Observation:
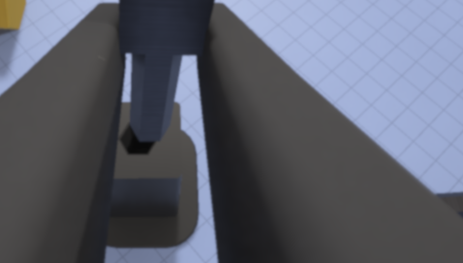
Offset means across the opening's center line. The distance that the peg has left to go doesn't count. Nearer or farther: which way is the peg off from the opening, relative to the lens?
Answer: Nearer
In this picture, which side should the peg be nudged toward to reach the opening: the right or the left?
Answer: It should be nudged toward the left.
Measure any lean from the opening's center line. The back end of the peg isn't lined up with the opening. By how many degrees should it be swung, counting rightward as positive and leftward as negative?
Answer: -3°
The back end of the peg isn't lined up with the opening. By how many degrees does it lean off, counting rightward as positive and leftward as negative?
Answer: +3°
